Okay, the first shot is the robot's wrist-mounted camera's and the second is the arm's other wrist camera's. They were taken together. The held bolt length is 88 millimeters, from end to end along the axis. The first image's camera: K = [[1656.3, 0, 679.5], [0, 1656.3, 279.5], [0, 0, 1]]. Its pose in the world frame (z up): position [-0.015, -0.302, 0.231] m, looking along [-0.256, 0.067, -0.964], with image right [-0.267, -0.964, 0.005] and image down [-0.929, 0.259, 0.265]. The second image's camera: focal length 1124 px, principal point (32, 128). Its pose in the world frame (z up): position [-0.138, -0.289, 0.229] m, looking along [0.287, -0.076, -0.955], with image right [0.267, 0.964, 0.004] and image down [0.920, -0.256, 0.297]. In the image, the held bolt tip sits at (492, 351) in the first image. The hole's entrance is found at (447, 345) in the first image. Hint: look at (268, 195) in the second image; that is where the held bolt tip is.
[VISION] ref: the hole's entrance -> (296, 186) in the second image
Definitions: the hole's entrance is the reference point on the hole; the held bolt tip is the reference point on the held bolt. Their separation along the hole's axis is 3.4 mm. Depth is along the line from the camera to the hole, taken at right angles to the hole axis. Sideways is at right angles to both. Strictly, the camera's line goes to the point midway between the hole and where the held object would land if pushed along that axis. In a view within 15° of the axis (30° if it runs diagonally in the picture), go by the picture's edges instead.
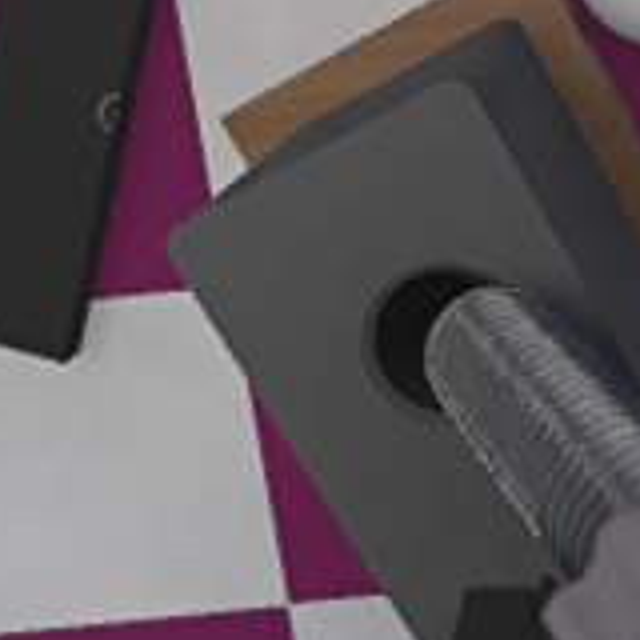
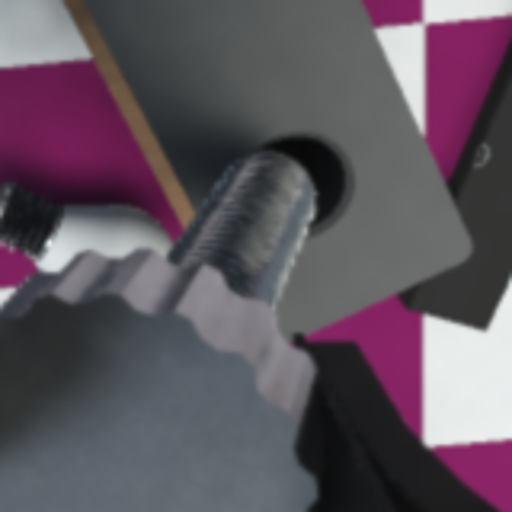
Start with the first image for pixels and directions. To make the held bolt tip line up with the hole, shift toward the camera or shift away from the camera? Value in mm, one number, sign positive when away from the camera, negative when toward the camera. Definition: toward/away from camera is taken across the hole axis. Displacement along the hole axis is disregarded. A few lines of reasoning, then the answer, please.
The first image: tip at (492, 351), hole at (447, 345)
The second image: tip at (268, 195), hole at (296, 186)
Let g be the gap along the axis, d the offset away from the first image's camera, and s the offset to the right in the first image
s ≈ 4.9 mm
In the first image it looks -1.3 mm out along the axis: 0.33 g + 0.94 d - 0.04 s = -1.3
In the second image it looks -1.2 mm out along the axis: 0.41 g - 0.5 d - 0.76 s = -1.2
Solving: g = 3.3 mm, d = -2.3 mm
=> 2.3
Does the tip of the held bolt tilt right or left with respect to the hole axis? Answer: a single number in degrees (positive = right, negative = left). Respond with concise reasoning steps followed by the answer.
Tip at (492, 351)
30 mm back along its center line: (576, 448)
If it were straight, that would be at (458, 449)
The difference has a component of 109.8 px right
At about 10.61 px/mm, that's 109.8 / 10.61 = 10.3 mm
Its rear end leans asin(10.3 / 30) = 20° that way, so its tip points left
=> -20
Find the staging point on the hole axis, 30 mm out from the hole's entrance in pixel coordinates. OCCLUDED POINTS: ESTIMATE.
(406, 440)
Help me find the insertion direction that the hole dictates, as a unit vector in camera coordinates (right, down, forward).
[0.00, -0.26, 0.96]
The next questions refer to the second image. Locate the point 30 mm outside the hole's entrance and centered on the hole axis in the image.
(345, 259)
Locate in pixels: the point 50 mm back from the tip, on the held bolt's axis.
(200, 319)
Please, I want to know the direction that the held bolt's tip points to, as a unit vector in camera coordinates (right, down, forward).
[0.36, -0.25, 0.90]
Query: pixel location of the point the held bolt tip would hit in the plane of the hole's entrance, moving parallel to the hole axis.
(264, 188)
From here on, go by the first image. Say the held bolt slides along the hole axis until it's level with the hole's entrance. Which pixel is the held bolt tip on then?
(495, 342)
